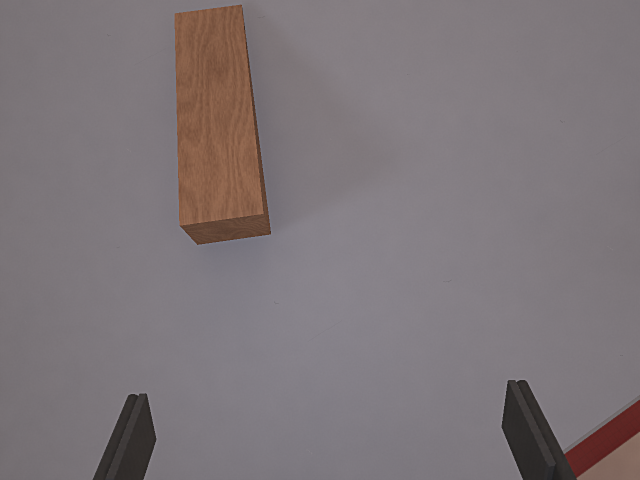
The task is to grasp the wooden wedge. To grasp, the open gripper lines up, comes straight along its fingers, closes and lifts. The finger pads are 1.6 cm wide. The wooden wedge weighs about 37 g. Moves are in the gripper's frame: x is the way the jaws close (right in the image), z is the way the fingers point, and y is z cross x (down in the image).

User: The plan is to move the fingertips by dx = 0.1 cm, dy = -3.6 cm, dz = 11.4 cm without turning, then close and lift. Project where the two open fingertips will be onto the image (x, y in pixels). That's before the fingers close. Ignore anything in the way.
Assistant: [208, 155] and [433, 147]

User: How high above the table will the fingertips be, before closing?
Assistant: 1.6 cm

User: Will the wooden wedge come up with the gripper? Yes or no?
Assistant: No
